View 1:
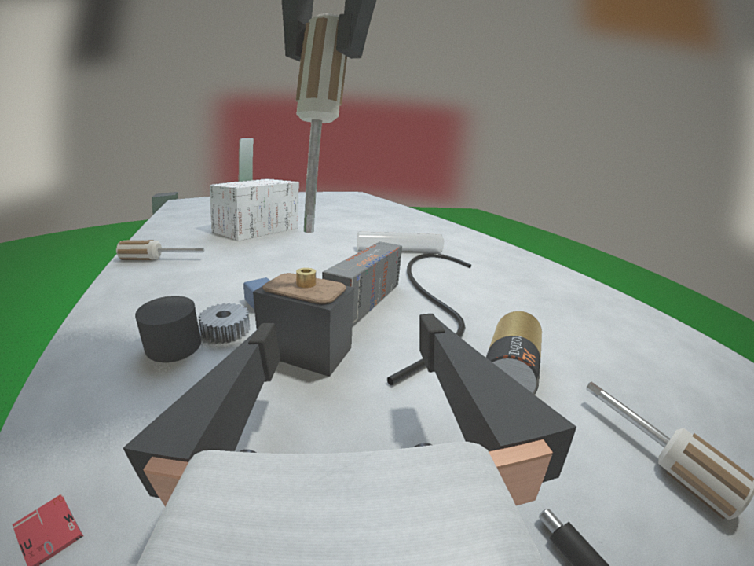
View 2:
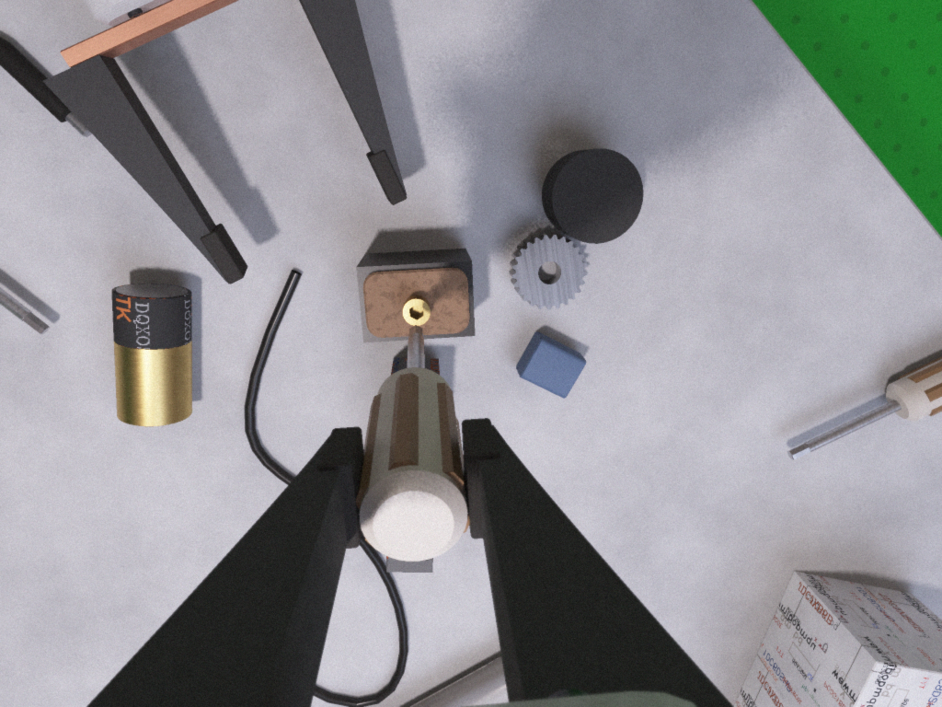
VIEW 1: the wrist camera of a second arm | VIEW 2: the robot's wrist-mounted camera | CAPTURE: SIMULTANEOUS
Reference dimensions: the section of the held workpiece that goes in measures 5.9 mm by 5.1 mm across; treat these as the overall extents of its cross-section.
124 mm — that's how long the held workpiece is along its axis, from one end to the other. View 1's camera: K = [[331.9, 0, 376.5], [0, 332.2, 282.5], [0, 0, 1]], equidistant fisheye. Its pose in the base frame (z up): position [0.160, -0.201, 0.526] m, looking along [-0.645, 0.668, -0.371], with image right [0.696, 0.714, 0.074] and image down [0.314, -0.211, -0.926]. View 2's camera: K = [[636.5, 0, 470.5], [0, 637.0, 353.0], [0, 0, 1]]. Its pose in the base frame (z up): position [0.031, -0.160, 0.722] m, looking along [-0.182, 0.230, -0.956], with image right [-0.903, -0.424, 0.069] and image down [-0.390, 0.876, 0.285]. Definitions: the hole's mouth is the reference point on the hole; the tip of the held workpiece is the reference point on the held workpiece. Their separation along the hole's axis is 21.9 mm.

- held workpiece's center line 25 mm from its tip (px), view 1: [311, 187]
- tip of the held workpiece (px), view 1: [308, 232]
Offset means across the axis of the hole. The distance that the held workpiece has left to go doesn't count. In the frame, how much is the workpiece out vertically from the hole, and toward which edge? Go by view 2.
2.6 mm, toward the bottom edge
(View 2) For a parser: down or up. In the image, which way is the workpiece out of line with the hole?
down
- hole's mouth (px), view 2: [416, 312]
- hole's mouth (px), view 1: [306, 271]
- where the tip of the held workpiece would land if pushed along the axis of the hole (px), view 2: [416, 318]
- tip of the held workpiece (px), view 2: [416, 331]
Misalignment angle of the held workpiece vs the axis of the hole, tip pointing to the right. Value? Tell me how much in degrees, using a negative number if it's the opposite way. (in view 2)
0
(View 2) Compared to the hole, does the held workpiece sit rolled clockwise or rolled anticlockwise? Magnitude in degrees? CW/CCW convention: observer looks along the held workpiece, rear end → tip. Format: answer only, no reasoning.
0°
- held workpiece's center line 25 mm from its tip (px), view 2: [415, 354]
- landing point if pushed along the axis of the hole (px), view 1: [308, 269]
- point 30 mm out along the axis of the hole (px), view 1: [306, 219]
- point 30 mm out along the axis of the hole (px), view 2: [415, 330]
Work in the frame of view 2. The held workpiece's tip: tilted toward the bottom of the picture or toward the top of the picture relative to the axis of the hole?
up
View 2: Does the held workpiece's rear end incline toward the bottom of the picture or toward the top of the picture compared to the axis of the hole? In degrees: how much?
4° down
